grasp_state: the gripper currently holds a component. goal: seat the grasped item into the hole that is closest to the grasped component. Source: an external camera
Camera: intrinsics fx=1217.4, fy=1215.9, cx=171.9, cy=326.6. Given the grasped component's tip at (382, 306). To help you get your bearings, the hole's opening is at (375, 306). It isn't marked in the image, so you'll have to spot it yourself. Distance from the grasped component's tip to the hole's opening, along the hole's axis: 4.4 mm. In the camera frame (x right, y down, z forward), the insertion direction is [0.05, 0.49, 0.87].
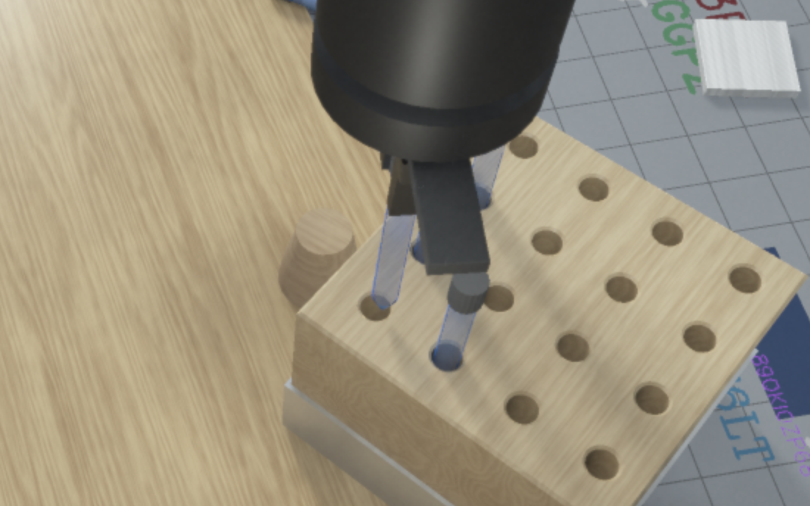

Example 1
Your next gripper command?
Move the component 2.7 mm to the left and 2.3 mm further from the camera. Then guide it straight in.

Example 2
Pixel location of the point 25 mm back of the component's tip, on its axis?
(388, 274)

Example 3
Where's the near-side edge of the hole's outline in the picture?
(373, 319)

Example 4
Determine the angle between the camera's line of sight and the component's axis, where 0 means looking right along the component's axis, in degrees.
31

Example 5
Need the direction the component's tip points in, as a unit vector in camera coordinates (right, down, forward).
[0.05, 0.49, 0.87]

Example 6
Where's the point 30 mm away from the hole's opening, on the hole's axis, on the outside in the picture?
(383, 267)

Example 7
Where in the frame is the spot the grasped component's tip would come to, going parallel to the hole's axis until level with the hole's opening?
(381, 312)
